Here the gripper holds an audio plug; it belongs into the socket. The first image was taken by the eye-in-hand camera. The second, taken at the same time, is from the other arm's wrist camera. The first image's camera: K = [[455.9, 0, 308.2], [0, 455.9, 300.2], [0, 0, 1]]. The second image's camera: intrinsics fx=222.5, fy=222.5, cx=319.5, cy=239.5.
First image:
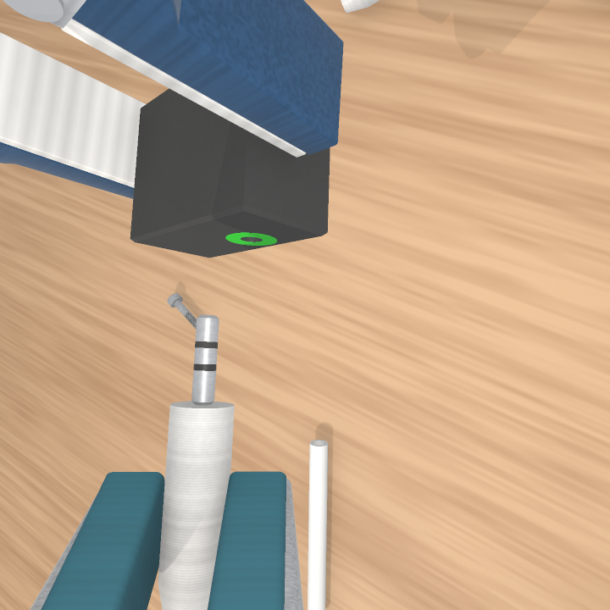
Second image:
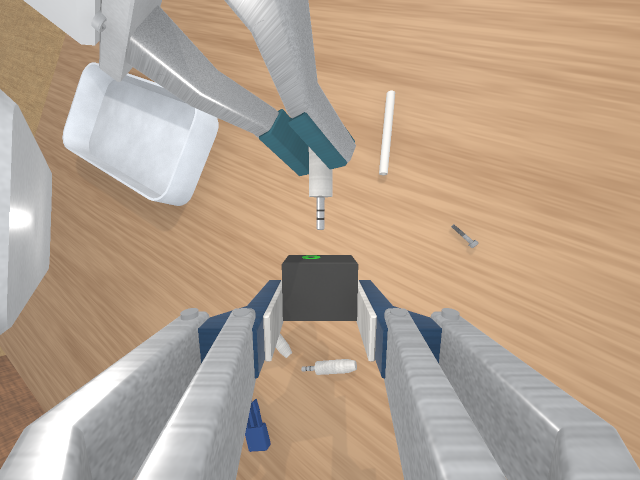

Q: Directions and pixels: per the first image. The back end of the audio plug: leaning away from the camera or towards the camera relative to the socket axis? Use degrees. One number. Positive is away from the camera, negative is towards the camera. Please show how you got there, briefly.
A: Tip at (208,315)
30 mm back along its center line: (196,511)
If it were straight, that would be at (196,511)
The difference has a component of 0.0 px away from the camera
At about 2.31 px/mm, that's 0.0 / 2.31 = 0.0 mm
Its back end leans asin(0.0 / 30) = 0° that way
=> 0
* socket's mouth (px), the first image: (251,239)
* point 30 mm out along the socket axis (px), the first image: (242,426)
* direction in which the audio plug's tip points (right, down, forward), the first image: [0.04, -0.99, 0.11]
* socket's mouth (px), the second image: (311,257)
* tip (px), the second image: (320,229)
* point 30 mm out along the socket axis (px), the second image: (310,190)
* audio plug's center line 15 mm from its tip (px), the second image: (320,194)
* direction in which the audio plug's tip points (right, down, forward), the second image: [0.00, 0.99, 0.12]
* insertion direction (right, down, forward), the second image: [0.00, 0.99, 0.12]
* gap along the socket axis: 12.8 mm
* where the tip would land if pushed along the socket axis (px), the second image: (320,259)
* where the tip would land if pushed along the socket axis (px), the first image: (212,237)
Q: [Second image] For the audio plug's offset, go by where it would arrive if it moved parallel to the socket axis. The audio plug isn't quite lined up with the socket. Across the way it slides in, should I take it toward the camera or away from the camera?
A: away
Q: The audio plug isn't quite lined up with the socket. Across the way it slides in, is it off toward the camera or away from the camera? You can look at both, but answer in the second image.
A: toward
